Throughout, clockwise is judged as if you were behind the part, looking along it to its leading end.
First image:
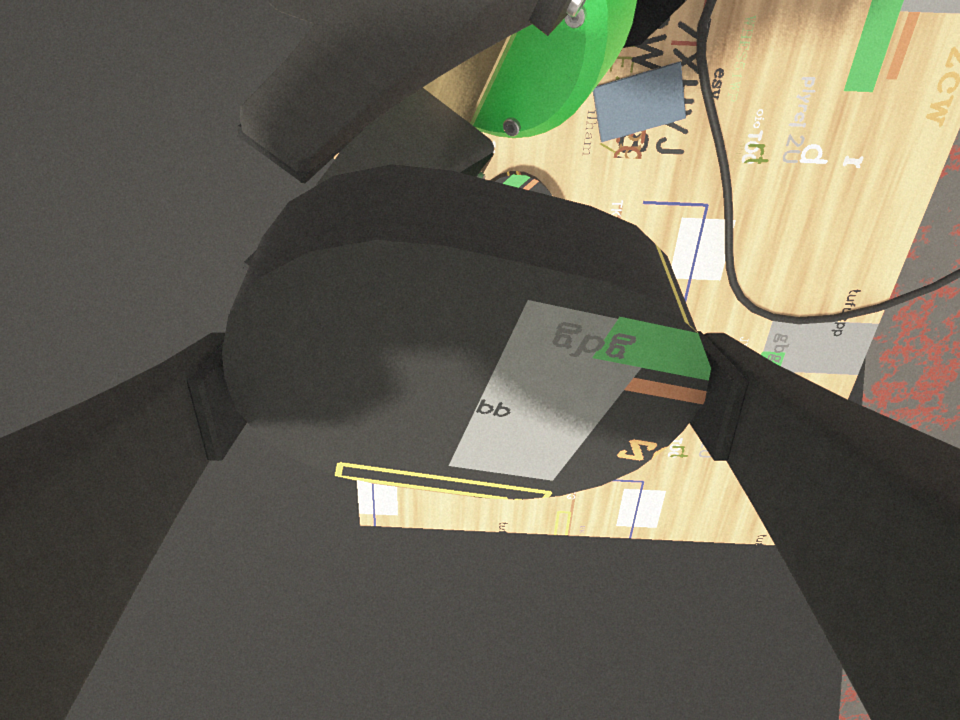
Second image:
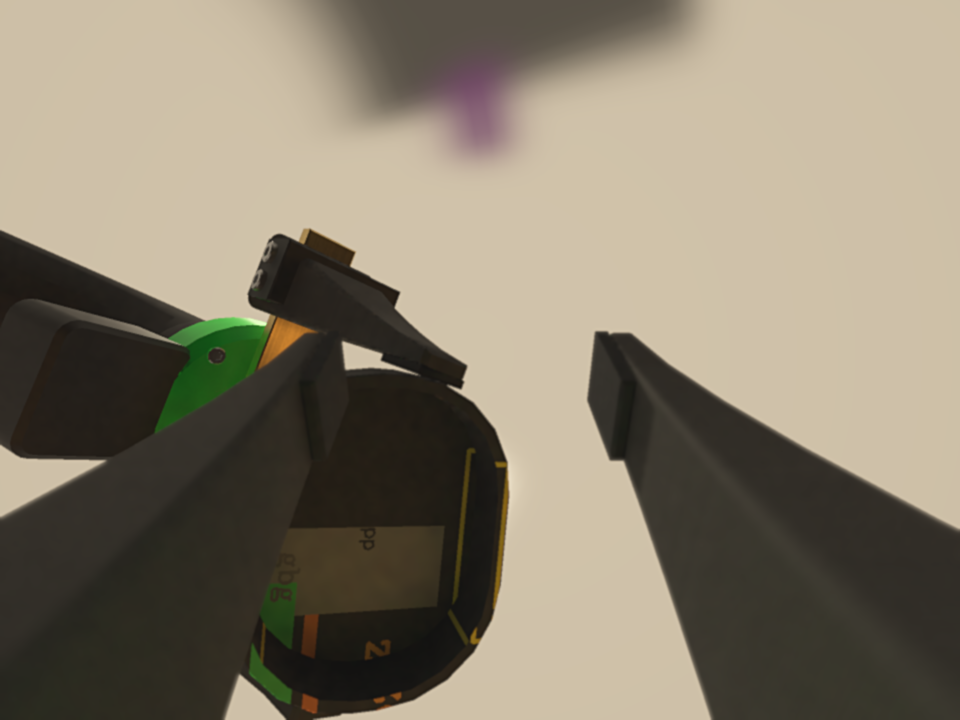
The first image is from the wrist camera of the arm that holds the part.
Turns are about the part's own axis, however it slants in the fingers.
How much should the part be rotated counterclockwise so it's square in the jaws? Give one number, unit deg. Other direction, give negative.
15.3
